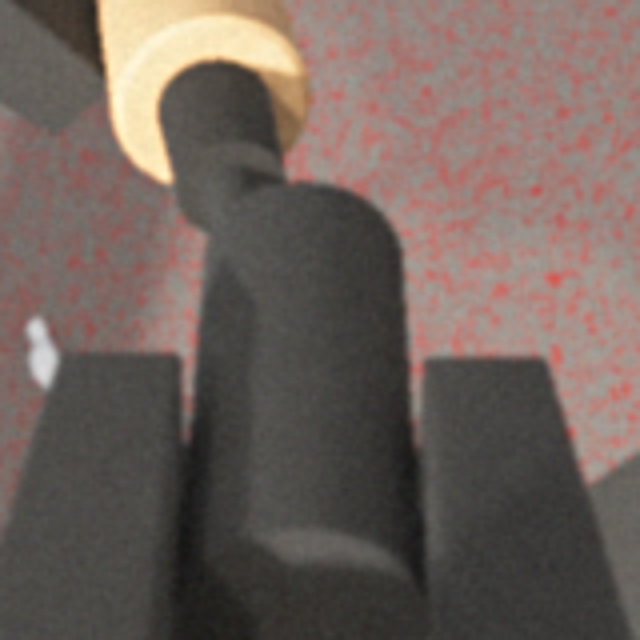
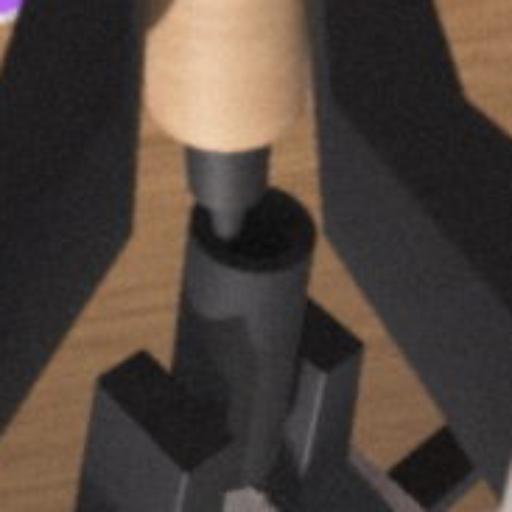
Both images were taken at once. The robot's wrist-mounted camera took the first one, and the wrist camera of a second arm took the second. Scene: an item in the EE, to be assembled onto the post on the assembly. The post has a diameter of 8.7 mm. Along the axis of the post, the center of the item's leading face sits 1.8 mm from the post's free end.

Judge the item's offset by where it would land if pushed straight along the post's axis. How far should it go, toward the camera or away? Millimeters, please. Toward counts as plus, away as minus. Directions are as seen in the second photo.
+2.5 mm
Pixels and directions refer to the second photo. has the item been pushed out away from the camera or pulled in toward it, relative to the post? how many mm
pushed out away from the camera, 2.5 mm
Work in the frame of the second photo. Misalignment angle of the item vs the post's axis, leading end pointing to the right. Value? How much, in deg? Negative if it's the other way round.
+6
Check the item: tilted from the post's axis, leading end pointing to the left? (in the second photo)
no
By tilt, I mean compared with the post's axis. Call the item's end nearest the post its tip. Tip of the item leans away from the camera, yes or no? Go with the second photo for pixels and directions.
Yes
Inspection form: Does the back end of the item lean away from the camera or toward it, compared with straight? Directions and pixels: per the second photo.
The back end leans 7° toward the camera.
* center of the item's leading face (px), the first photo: (303, 263)
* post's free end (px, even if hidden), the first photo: (245, 251)
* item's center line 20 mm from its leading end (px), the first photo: (301, 462)
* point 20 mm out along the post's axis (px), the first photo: (288, 447)
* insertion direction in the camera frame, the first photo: [-0.14, -0.61, 0.78]
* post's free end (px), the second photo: (227, 231)
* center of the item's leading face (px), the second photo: (253, 223)
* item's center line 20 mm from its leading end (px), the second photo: (232, 361)
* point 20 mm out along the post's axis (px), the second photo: (228, 354)
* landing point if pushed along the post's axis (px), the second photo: (253, 211)
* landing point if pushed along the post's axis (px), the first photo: (299, 247)
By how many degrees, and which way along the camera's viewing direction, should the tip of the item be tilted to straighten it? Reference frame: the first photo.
2° toward the camera
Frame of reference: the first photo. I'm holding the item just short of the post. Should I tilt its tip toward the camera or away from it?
Toward the camera.
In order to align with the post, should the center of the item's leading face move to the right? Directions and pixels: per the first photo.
no
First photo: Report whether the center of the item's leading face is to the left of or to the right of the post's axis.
right
